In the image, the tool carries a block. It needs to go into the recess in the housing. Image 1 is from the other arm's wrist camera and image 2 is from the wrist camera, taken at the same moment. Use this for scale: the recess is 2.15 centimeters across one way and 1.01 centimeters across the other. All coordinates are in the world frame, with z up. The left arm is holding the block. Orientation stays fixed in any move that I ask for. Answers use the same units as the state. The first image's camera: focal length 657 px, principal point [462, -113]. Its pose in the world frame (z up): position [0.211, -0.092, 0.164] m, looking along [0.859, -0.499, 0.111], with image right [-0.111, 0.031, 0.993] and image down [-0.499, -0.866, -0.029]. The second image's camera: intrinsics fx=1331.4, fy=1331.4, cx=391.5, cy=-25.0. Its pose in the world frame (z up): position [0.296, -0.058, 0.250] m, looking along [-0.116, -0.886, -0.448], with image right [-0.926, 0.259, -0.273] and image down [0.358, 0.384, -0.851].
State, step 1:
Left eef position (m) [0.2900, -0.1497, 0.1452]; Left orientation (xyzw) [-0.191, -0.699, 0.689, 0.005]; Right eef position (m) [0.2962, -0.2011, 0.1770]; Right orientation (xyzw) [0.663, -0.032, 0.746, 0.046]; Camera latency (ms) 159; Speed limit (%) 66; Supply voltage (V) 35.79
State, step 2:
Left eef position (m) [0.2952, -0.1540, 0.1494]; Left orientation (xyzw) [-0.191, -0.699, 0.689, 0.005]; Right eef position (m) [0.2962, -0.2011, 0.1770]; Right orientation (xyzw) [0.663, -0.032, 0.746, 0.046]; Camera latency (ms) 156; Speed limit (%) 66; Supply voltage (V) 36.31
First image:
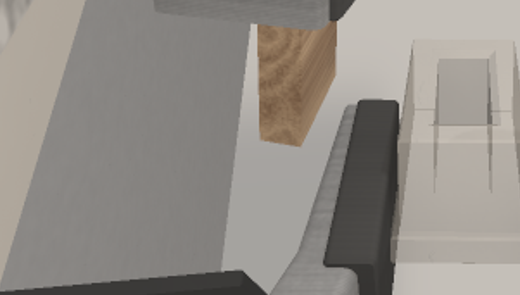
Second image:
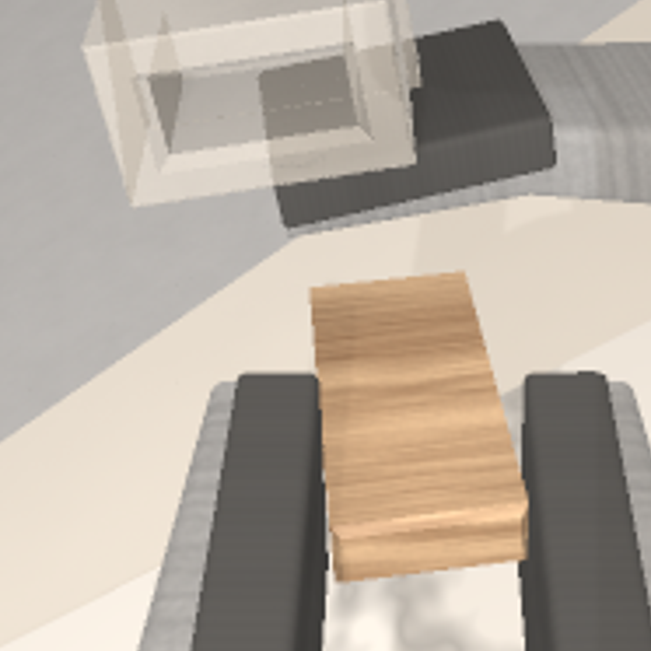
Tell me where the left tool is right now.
[0.2952, -0.1540, 0.1494]

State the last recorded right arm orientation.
[0.663, -0.032, 0.746, 0.046]

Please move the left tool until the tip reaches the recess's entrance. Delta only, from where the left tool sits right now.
[0.0064, -0.0029, 0.0288]
